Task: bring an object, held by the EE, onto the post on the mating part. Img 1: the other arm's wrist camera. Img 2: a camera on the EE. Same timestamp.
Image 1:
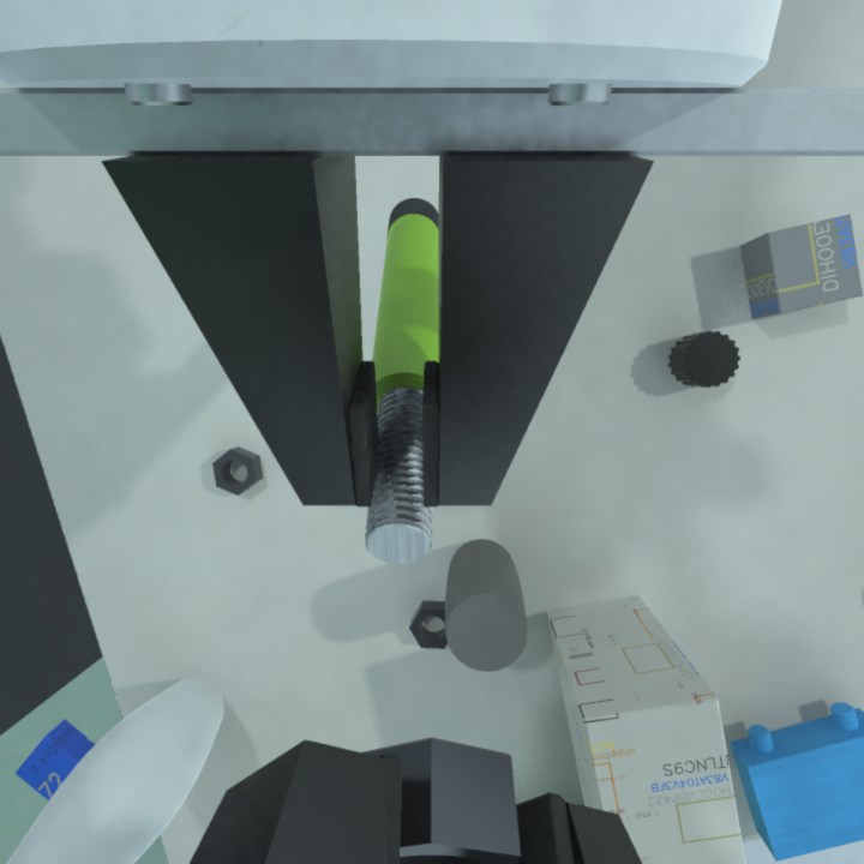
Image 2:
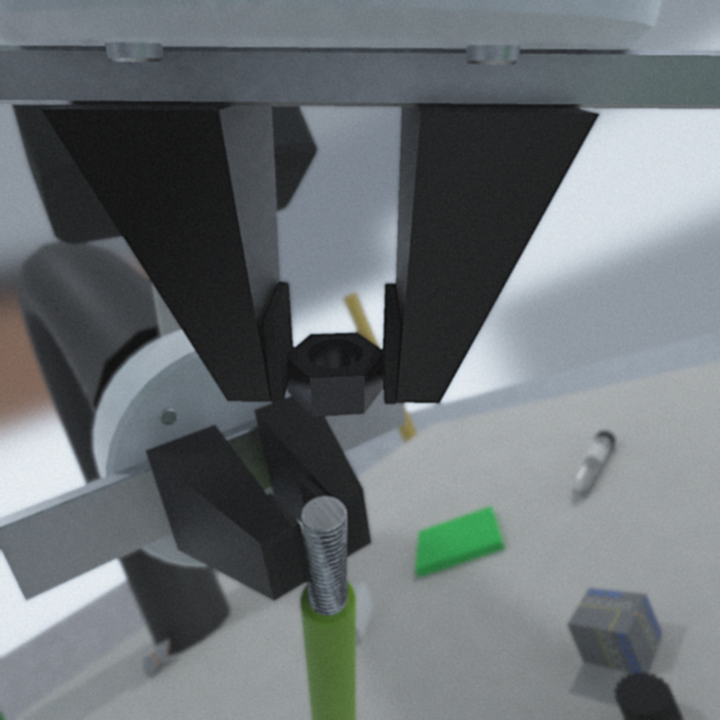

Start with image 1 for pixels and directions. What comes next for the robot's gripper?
Move the object 5 mm left and 2 mm away from the camera. Then slide it straight on.
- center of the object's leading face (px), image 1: [431, 768]
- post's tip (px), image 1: [398, 545]
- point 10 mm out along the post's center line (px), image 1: [395, 608]
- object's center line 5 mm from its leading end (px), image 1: [431, 824]
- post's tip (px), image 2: [324, 512]
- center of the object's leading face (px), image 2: [336, 390]
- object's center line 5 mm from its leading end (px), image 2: [335, 369]
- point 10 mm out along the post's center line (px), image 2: [322, 479]
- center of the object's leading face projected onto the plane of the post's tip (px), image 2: [338, 498]
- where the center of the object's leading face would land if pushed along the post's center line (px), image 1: [431, 539]

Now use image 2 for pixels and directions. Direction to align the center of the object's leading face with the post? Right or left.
left

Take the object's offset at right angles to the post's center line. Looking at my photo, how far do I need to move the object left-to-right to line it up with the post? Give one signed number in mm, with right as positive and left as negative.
-3 mm
